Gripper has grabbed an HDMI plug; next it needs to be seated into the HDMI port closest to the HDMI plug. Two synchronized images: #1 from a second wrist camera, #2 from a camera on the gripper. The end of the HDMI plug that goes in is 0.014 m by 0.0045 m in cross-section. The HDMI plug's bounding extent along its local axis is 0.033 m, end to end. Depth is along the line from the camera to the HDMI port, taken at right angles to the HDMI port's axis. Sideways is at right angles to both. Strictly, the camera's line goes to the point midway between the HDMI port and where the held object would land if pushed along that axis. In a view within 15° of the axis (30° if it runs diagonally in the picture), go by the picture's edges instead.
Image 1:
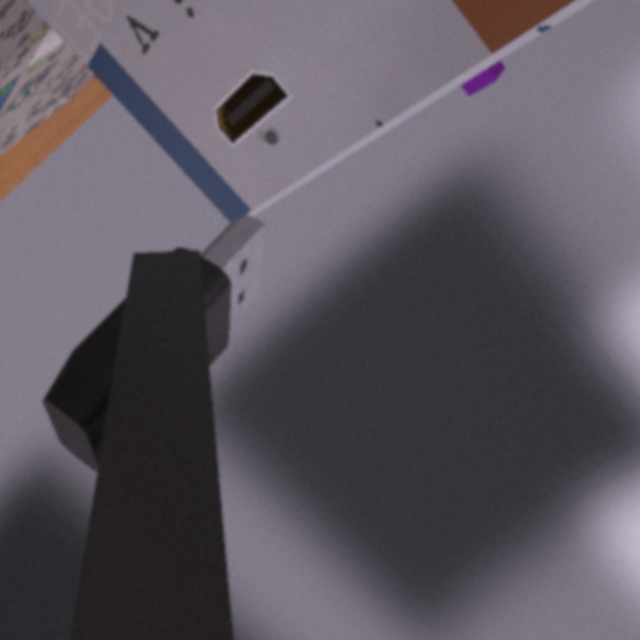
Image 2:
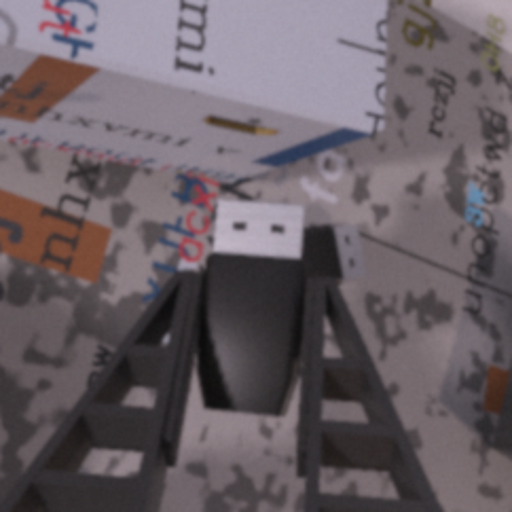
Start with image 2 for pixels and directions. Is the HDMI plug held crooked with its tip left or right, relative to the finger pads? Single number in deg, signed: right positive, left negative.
1
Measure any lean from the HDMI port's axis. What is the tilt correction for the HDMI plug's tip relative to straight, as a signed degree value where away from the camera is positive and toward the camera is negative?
+2°
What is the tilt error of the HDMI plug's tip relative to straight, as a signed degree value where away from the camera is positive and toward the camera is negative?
-2°
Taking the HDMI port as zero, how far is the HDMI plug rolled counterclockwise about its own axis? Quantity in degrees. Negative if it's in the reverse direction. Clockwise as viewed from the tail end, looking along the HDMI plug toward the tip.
35
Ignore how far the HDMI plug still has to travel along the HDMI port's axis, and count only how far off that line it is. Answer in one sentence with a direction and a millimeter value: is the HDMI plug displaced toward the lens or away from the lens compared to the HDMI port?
It is displaced 12.1 mm toward the lens.
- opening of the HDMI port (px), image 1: (246,106)
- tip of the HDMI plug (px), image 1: (247,252)
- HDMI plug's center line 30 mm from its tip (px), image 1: (91,417)
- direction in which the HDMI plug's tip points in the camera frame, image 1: [0.63, -0.69, 0.36]
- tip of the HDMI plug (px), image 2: (261,203)
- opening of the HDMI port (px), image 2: (239,126)
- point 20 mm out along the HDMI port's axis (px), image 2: (232,233)
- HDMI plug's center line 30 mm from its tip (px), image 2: (246,390)
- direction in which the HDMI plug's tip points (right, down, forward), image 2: [0.09, -0.98, 0.18]
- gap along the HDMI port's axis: 16.7 mm
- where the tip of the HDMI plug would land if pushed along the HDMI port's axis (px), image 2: (267,107)
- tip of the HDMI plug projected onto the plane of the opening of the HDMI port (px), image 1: (315,172)
